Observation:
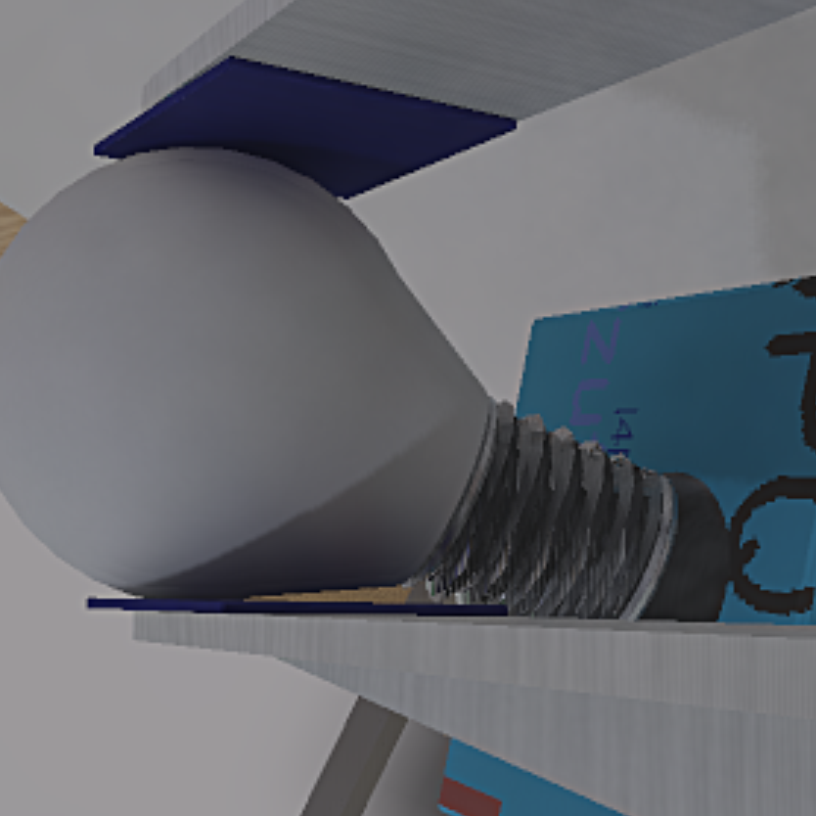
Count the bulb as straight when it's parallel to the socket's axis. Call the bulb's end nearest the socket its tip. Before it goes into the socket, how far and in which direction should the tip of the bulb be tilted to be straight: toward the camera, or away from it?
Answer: 14° away from the camera

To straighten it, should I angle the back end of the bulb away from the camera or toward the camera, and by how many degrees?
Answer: Toward the camera, 14 degrees

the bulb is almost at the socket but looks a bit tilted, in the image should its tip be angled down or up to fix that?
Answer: its tip should be angled up.

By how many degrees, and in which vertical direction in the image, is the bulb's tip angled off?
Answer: 12° down
